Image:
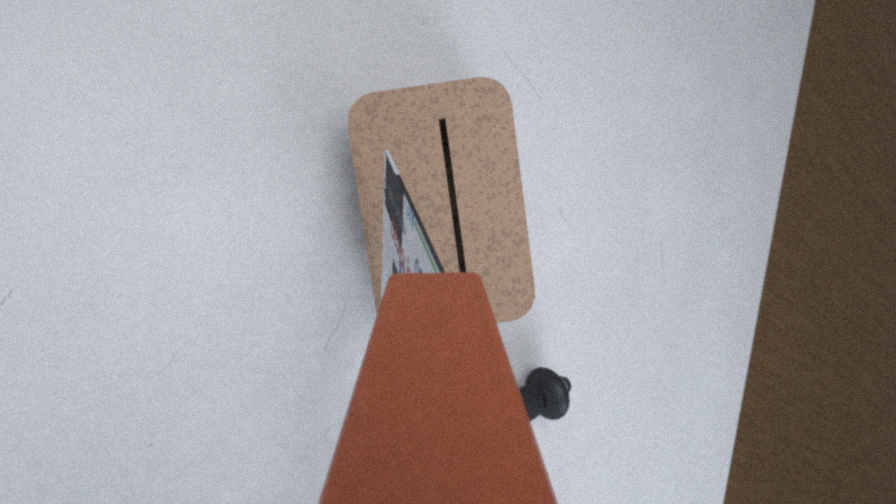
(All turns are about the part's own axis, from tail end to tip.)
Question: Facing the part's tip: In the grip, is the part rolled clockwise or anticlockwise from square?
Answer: Anticlockwise
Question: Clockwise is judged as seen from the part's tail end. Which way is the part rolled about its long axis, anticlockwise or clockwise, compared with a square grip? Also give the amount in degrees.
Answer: 4.0° clockwise
